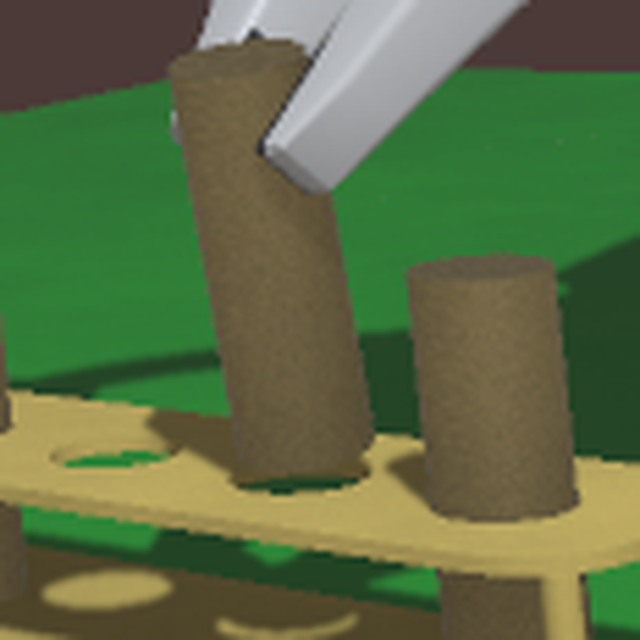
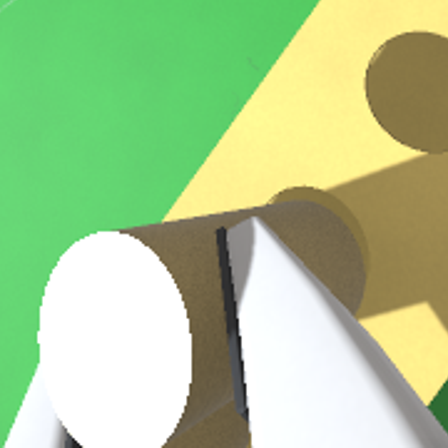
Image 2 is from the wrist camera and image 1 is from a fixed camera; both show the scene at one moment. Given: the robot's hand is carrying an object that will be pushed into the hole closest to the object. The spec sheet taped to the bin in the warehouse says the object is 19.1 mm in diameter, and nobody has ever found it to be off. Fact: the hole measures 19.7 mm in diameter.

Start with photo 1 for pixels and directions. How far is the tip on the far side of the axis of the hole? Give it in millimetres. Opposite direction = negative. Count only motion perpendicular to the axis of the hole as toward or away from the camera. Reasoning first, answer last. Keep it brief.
Photo 1: tip at (306, 445), hole at (299, 476)
Photo 2: tip at (307, 264), hole at (310, 249)
Let g be the gap along the axis, d the offset away from photo 1's camera, and s the offset to the right in photo 1
s ≈ 1.4 mm
In photo 1 it looks 4.1 mm out along the axis: 0.97 g + 0.23 d = 4.1
In photo 2 it looks 1.9 mm out along the axis: 0.3 g - 0.7 d + 0.65 s = 1.9
Solving: g = 4.1 mm, d = 0.4 mm
Final answer: 0.4
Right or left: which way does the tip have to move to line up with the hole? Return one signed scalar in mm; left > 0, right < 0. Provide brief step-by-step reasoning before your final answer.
Tip at (306, 445), hole at (299, 476)
Gap along the axis ≈ 4.1 mm
Pushed straight in, it lands at (309, 475)
Its miss has a component of 10.1 px right
Scale that way ≈ 7.32 px/mm
Offset = 10.1 / 7.32 = 1.4 mm
Final answer: 1.4
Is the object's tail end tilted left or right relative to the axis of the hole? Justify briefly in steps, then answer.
Tip at (306, 445)
50 mm back along its center line: (242, 94)
If it were straight, that would be at (268, 81)
The difference has a component of 26.6 px left
At about 7.33 px/mm, that's 26.6 / 7.33 = 3.6 mm
Its tail end leans asin(3.6 / 50) = 4° that way, so its tip points right
Final answer: Left
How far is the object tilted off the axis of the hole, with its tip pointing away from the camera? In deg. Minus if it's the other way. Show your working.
If it were straight, the object would be seen about 77° from end-on
It's seen about 69° from end-on
Its tail end leans 77 - 69 = 8° closer to the camera, so its tip points farther from the camera
Final answer: 8
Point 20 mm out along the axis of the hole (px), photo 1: (284, 330)
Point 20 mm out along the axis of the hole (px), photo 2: (280, 279)
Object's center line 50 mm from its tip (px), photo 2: (137, 328)
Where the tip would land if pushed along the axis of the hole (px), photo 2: (312, 258)
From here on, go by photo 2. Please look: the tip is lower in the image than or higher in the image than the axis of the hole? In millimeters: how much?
Lower, 1.4 mm
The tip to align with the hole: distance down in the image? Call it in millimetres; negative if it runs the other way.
-1.4
